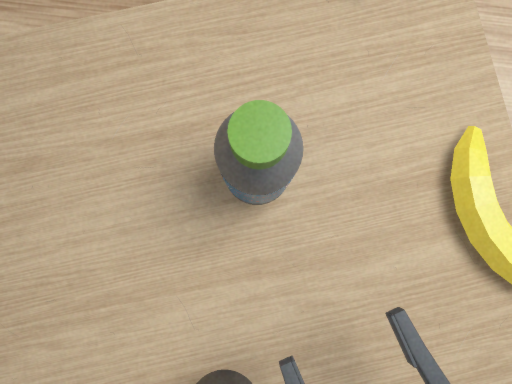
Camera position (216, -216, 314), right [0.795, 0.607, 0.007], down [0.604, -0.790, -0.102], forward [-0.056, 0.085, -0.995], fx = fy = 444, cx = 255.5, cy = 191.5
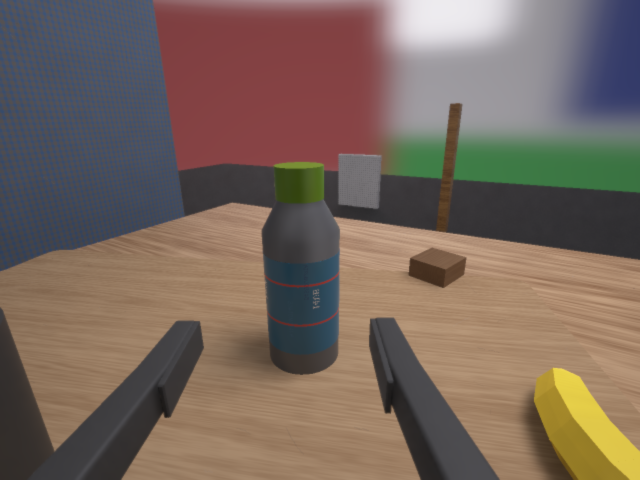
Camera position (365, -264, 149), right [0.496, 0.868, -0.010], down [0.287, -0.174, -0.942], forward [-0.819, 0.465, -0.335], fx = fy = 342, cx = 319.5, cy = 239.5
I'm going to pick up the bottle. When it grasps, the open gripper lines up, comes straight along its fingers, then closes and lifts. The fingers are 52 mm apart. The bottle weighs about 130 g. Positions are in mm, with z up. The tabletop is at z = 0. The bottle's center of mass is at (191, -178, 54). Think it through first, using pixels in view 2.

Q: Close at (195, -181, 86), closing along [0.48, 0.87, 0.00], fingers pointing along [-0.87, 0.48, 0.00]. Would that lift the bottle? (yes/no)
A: Open fingertips: (254, 233) and (344, 232)
Their height above the table: 86 mm
Way in: clear.
The fingers overlap it by 18 mm from their tips.
Width at the pads: 44 mm
Once gripped, the pads press on it about 15° from head-on.
Weight: about 130 g
Center of mass: (302, 279)
The pads can hold that.
Answer: yes
